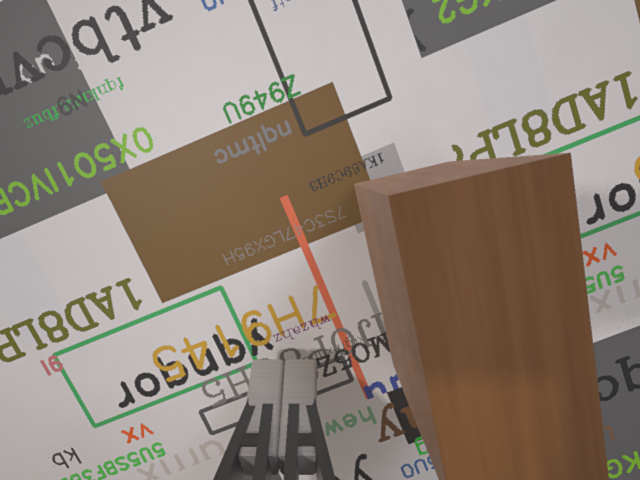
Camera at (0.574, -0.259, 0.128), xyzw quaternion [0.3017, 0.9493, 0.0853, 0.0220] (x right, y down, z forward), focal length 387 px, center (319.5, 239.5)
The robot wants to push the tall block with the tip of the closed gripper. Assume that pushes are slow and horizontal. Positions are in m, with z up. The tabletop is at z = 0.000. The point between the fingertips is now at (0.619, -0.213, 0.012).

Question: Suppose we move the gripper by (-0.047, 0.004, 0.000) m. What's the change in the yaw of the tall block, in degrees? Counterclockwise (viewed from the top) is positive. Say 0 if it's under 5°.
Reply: 25

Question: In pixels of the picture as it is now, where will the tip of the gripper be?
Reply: (413, 299)

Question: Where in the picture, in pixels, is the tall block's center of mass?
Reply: (450, 296)

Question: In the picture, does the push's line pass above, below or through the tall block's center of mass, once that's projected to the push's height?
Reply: Below it

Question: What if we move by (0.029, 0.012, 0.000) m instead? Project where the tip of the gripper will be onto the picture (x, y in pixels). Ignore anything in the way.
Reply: (234, 444)

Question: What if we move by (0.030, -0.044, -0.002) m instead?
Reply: (127, 314)
